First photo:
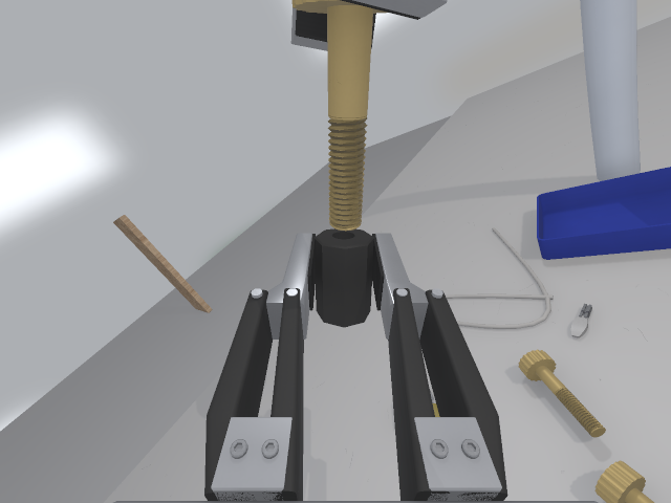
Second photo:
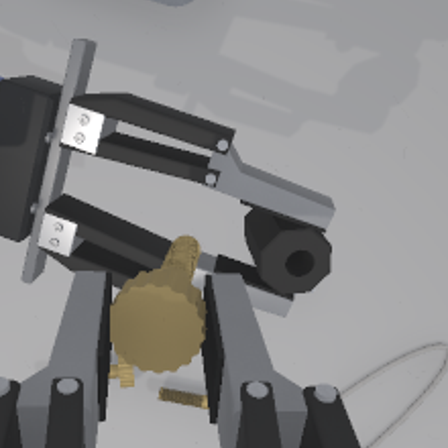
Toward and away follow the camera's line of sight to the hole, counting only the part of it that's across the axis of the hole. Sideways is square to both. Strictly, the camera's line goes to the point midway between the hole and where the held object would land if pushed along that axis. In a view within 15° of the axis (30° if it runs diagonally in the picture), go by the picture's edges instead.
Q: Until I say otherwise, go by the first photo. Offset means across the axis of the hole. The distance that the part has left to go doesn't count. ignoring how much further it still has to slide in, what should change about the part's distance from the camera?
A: make it farther
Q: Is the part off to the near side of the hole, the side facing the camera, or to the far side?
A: near
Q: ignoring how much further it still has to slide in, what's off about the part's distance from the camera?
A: it's too close
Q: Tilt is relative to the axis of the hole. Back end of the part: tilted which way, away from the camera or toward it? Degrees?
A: Toward the camera, 11°
